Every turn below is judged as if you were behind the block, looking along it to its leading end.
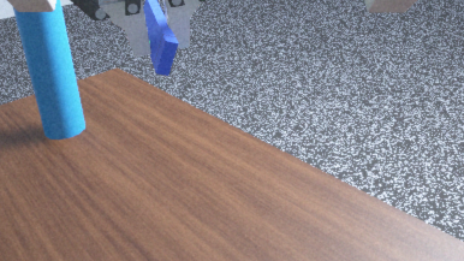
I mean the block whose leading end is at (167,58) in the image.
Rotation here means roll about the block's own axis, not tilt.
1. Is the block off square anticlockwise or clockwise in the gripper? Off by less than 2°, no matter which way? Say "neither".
anticlockwise
